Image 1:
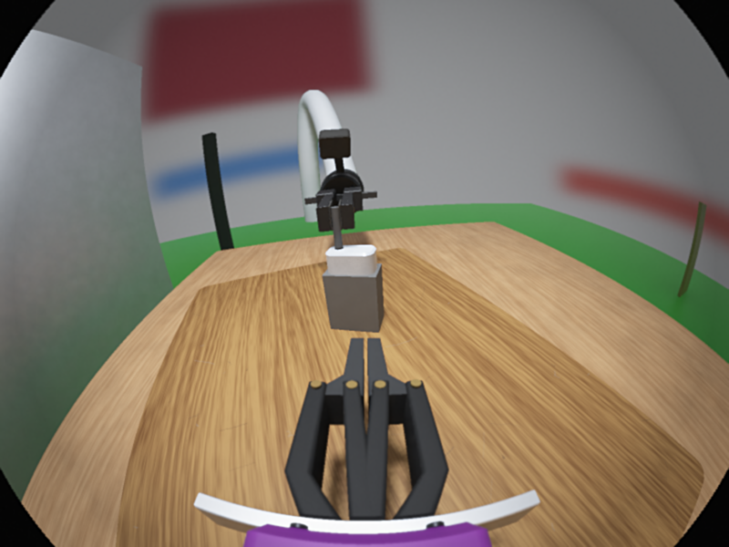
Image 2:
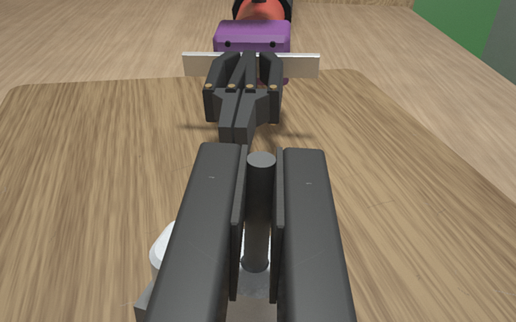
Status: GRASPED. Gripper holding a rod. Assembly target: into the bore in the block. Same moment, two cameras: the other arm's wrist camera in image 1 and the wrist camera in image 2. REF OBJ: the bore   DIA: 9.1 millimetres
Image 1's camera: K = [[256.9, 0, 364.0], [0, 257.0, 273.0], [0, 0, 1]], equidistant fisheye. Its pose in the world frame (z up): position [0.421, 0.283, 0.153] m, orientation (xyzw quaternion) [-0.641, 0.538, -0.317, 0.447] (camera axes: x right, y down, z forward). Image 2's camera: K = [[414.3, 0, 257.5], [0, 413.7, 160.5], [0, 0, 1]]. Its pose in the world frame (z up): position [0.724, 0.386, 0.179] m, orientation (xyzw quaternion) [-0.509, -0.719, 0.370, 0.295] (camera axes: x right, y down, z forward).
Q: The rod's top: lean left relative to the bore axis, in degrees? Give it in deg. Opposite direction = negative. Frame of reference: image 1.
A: 0
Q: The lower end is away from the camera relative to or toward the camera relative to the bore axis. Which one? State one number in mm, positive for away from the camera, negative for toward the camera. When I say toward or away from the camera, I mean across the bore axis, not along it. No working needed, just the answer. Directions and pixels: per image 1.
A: 0.4
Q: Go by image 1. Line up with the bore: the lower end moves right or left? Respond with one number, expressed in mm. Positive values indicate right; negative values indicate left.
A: 0.2
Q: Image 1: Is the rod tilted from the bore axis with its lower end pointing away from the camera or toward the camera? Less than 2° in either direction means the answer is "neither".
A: neither
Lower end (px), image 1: (338, 246)
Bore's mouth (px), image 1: (339, 248)
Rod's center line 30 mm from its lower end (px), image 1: (335, 215)
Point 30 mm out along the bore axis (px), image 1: (335, 217)
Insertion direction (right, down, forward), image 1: [0.07, 0.91, 0.40]
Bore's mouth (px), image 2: (254, 261)
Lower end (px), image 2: (255, 259)
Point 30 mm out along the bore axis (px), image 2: (259, 185)
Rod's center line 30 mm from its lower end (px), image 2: (259, 182)
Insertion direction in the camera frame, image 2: [-0.05, 0.83, 0.55]
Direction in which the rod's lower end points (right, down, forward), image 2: [-0.04, 0.83, 0.56]
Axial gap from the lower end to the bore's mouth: 1.4 mm
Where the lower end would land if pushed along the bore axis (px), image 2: (255, 262)
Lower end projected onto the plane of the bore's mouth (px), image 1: (338, 248)
